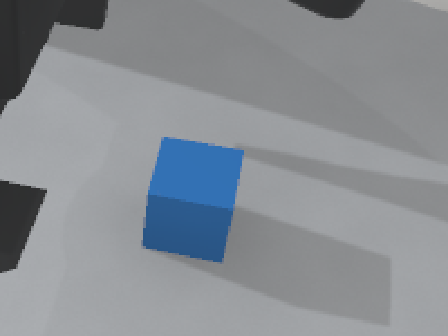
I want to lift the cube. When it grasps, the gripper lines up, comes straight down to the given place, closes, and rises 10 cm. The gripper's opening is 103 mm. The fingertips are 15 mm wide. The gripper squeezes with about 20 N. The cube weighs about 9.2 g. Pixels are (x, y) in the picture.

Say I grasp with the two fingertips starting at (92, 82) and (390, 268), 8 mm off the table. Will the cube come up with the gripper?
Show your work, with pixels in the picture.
Way in: clear.
The fingers overlap it by 14 mm from their tips.
They meet a corner or a slope.
That's too steep for friction to hold.
Answer: No.
